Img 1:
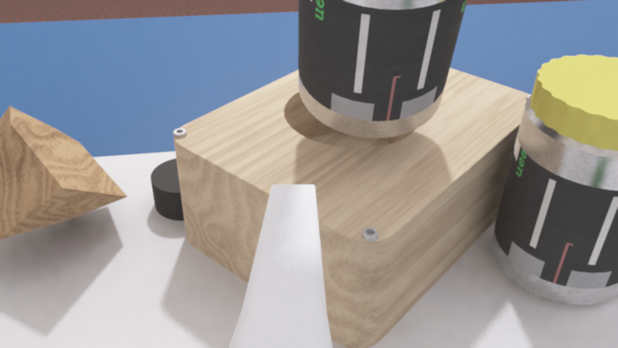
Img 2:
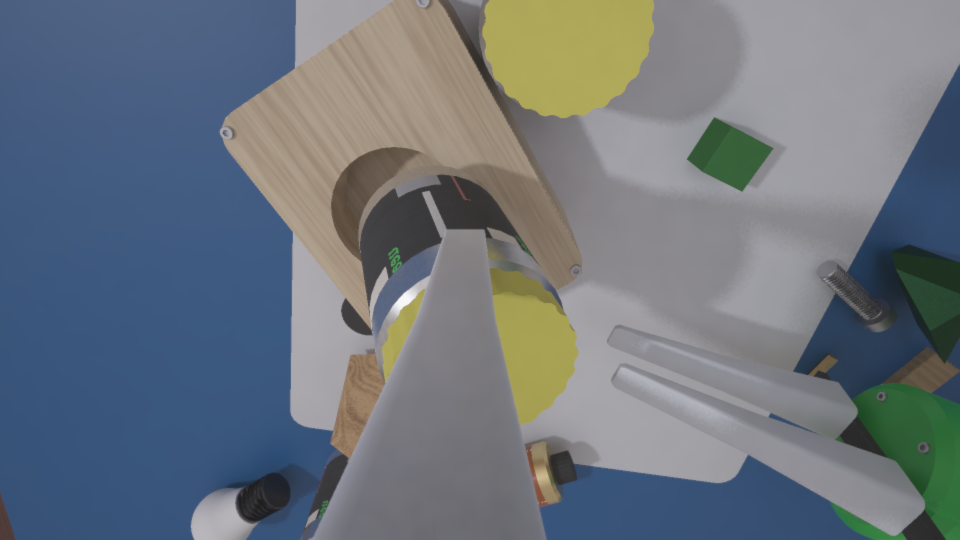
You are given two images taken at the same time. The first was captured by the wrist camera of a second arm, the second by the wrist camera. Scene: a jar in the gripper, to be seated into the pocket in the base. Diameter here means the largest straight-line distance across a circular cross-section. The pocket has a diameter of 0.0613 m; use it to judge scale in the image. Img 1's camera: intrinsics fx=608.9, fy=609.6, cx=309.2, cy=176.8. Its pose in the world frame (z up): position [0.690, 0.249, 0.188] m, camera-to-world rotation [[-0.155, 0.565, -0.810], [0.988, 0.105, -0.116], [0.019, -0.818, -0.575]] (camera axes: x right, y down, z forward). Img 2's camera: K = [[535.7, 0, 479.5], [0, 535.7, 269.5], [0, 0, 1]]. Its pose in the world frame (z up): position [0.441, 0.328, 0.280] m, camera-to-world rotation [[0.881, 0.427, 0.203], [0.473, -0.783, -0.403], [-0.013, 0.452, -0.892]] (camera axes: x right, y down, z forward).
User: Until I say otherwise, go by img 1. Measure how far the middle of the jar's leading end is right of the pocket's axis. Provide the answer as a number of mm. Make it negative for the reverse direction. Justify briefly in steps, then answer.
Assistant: Leading end at (369, 88), pocket at (351, 111)
Gap along the axis ≈ 19.4 mm
Pushed straight in, it lands at (366, 128)
Its miss has a component of 15.8 px right
Scale that way ≈ 2.27 px/mm
Offset = 15.8 / 2.27 = 7.0 mm
Answer: 7.0
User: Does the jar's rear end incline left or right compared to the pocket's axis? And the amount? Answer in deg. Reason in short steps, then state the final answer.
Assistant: Leading end at (369, 88)
30 mm back along its center line: (377, 29)
If it were straight, that would be at (375, 17)
The difference has a component of 2.1 px right
At about 2.64 px/mm, that's 2.1 / 2.64 = 0.8 mm
Its rear end leans asin(0.8 / 30) = 2° that way, so its leading end points left
Answer: 2° right
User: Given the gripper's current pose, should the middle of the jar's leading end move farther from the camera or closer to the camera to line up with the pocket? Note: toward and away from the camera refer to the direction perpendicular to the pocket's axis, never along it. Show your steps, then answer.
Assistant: Img 1: leading end at (369, 88), pocket at (351, 111)
Img 2: leading end at (430, 231), pocket at (399, 214)
Let g be the gap along the axis, d the offset away from img 1's camera, and s the offset to the right in img 1
s ≈ 7.0 mm
In img 1 it looks 10.2 mm out along the axis: 0.88 g + 0.48 d - 0.01 s = 10.2
In img 2 it looks 14.3 mm across the axis (right is positive): -1.0 d + 0.01 s = 14.3
Solving: g = 19.4 mm, d = -14.2 mm
Answer: Farther
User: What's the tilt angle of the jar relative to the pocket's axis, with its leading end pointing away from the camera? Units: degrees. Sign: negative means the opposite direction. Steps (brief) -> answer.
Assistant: If it were straight, the jar would be seen about 63° from end-on
It's seen about 47° from end-on
Its rear end leans 63 - 47 = 16° closer to the camera, so its leading end points farther from the camera
Answer: 16
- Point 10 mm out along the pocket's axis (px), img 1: (352, 92)
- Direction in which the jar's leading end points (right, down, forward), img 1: [-0.02, 0.62, 0.78]
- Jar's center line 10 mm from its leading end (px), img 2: (434, 242)
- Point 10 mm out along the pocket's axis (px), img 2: (395, 223)
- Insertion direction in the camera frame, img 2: [0.01, -0.45, 0.89]
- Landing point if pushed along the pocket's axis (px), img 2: (434, 214)
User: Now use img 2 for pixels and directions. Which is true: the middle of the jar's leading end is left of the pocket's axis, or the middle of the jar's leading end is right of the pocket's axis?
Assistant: Right
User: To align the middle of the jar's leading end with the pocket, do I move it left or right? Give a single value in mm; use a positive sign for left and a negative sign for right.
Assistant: 14.8
